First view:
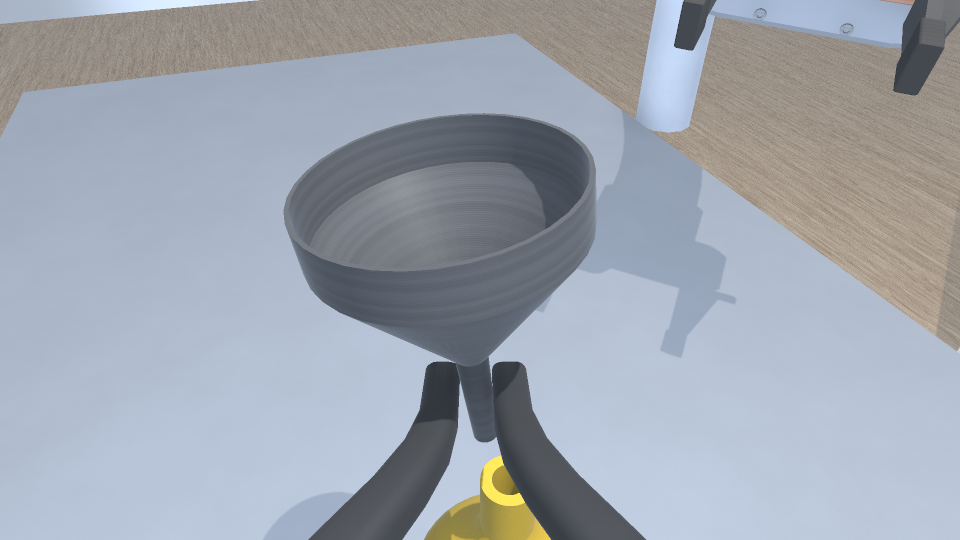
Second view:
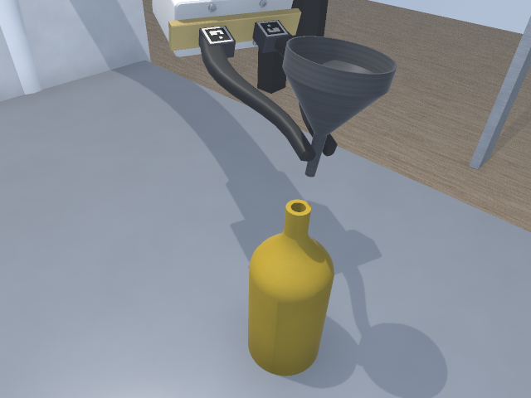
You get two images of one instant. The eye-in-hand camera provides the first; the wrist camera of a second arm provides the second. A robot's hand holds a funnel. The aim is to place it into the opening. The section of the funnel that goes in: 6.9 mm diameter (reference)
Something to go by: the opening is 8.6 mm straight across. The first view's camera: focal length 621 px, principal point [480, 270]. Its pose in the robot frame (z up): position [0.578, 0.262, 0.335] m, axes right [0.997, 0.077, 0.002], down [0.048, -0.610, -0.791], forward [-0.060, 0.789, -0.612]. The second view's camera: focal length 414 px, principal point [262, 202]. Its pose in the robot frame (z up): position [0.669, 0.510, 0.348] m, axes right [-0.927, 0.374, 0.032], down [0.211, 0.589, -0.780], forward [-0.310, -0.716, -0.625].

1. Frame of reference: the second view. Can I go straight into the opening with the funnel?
No. Swing the funnel's tail end 6 deg to the left and 3 deg nearer to the camera, pivoting on its leading end. Shift the funnel 4.1 mm to the left and 4.5 mm nearer to the camera. Then guide it straight in.
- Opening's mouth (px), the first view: [509, 479]
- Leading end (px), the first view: [485, 432]
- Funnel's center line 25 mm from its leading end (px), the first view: [470, 353]
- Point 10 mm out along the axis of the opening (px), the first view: [510, 454]
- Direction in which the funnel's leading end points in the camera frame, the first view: [0.12, 0.79, 0.59]
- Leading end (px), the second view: [309, 174]
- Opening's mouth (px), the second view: [298, 207]
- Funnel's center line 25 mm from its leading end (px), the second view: [320, 132]
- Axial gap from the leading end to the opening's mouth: 20.2 mm
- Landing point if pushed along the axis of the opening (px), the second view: [306, 203]
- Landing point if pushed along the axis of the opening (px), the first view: [485, 484]

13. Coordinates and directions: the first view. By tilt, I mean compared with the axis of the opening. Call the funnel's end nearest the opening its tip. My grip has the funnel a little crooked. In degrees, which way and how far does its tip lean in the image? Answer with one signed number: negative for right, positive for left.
-7°
